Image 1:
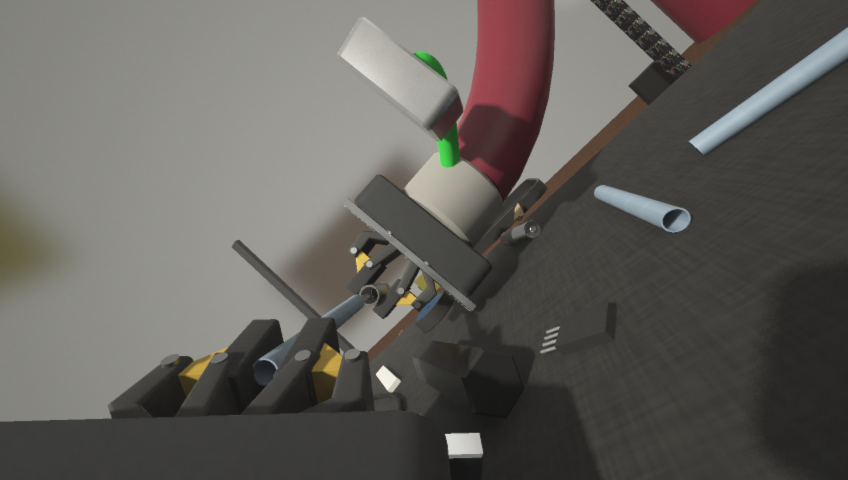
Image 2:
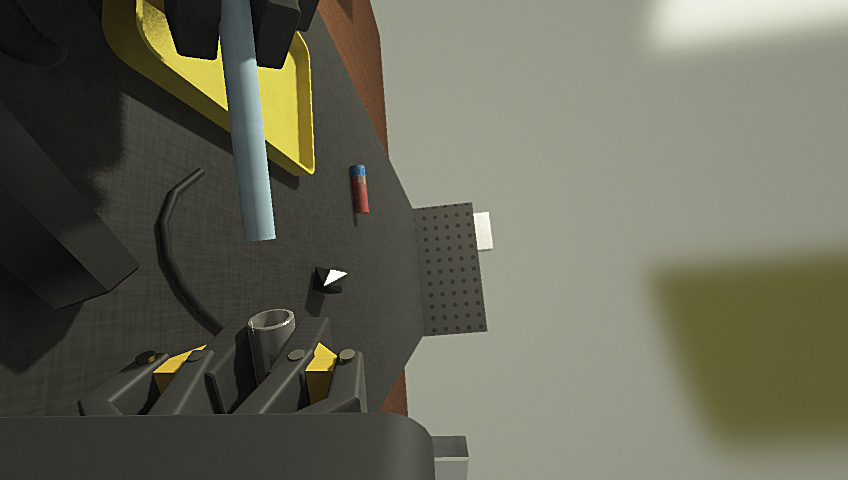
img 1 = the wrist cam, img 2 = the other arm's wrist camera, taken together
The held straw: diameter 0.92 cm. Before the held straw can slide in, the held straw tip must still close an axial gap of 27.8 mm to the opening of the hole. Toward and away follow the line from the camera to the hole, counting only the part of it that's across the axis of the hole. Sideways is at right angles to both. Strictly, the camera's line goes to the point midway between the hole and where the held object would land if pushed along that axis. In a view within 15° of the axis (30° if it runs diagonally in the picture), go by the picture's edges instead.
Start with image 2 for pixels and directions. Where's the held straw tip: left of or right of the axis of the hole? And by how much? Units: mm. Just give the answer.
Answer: 0.2 mm right
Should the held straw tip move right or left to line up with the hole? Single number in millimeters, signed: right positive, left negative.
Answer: -0.2
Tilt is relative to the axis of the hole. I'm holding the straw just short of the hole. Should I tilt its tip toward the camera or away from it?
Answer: Away from the camera.
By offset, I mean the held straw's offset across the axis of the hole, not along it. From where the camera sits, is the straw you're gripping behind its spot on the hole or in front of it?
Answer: Behind
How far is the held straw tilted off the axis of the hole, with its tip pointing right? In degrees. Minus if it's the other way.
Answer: -1
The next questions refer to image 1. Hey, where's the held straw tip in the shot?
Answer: (357, 302)
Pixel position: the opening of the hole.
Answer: (369, 295)
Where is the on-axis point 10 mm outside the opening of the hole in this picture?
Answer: (365, 296)
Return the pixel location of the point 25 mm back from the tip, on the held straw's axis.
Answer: (340, 314)
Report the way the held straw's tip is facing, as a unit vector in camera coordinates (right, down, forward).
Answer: [0.12, -0.06, 0.99]
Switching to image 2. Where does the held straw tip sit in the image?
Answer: (260, 239)
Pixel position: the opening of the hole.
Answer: (270, 318)
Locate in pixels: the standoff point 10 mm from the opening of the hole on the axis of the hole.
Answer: (266, 291)
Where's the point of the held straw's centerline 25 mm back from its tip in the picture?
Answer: (251, 161)
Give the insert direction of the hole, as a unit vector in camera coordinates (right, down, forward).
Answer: [0.00, 0.97, 0.25]
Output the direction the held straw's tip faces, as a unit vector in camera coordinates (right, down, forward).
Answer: [0.06, 0.99, 0.11]
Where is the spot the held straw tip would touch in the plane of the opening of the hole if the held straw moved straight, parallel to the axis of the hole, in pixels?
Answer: (271, 316)
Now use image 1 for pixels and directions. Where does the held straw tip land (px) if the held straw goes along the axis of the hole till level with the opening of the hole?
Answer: (368, 297)
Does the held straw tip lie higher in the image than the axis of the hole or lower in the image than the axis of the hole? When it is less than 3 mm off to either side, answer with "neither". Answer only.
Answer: neither
